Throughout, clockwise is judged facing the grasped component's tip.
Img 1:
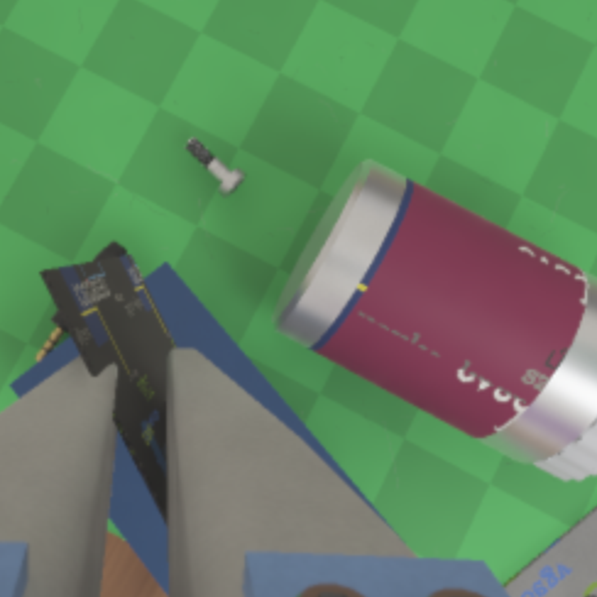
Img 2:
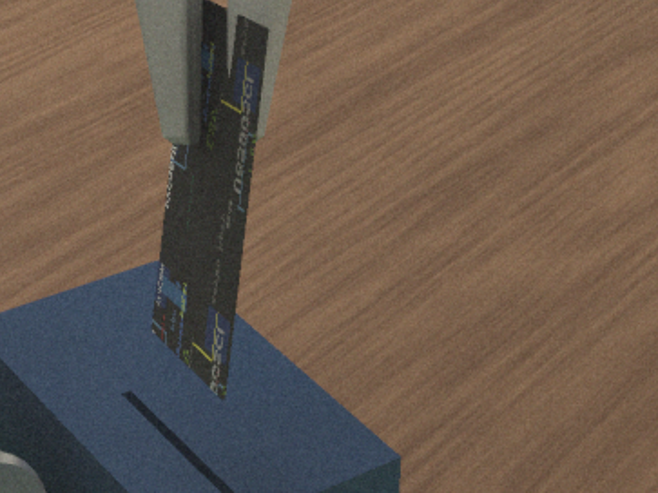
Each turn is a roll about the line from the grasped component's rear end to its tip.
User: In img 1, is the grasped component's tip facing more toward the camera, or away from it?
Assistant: away
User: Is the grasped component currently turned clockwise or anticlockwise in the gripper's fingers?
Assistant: clockwise
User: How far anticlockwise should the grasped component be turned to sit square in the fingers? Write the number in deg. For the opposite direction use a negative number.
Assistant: 29
